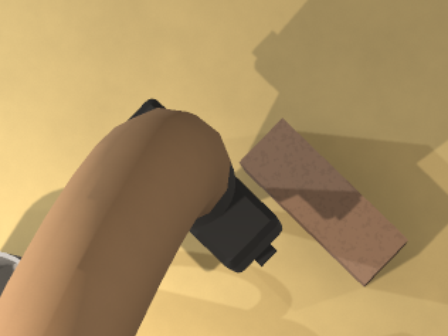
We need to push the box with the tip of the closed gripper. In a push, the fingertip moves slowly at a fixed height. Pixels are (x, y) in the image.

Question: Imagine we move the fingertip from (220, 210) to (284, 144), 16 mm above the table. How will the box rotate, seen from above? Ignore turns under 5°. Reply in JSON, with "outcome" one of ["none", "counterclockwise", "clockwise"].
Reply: {"outcome": "clockwise"}
